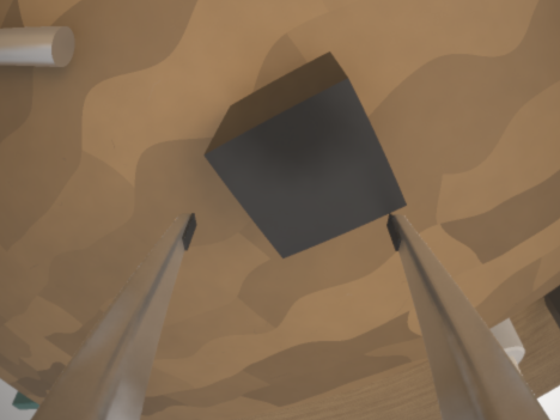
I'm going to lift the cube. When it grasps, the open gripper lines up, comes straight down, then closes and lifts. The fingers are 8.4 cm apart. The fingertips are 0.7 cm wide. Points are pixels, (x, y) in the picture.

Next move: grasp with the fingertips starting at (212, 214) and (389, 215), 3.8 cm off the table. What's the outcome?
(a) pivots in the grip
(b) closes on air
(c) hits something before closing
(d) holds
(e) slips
e
